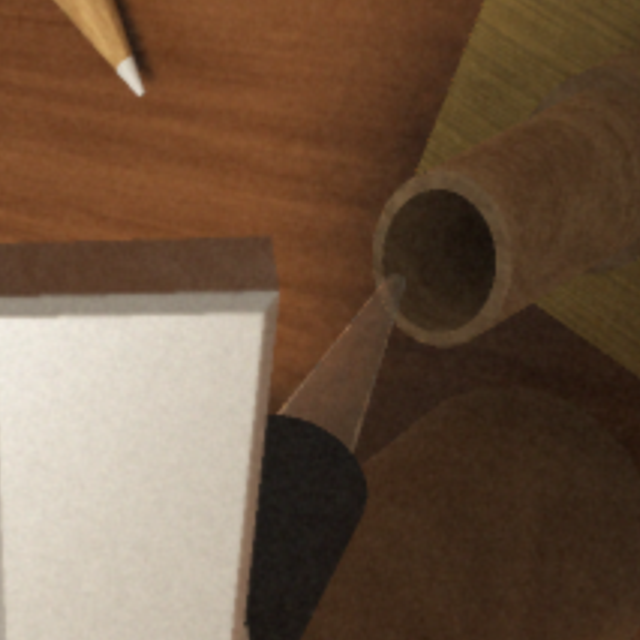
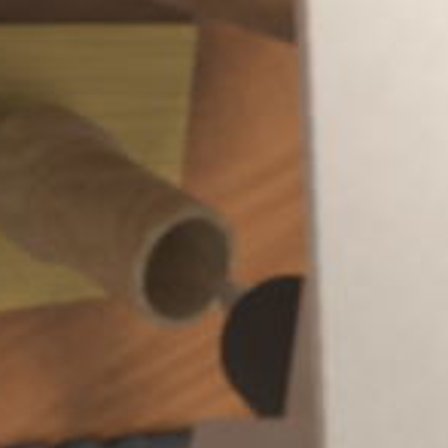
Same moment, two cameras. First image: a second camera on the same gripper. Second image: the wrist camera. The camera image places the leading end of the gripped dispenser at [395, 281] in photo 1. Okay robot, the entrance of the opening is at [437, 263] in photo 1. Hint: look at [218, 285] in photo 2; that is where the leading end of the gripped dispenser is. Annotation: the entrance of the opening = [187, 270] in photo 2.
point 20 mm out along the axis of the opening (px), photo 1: [325, 325]
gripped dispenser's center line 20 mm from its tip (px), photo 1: [330, 404]
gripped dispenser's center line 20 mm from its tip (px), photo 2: [258, 320]
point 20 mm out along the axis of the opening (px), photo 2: [272, 324]
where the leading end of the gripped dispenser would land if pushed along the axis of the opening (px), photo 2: [191, 267]
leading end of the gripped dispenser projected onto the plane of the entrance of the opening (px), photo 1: [431, 261]

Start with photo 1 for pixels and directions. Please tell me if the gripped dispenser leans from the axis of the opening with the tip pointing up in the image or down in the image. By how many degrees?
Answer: 23° up

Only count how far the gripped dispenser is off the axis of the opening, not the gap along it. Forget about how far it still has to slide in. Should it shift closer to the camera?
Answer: Yes

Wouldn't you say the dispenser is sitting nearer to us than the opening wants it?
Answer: No

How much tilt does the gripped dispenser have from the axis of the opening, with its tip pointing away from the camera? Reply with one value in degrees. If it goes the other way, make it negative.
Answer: 6

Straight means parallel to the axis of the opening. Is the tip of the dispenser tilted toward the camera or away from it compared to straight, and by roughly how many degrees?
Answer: Away from the camera, 6°
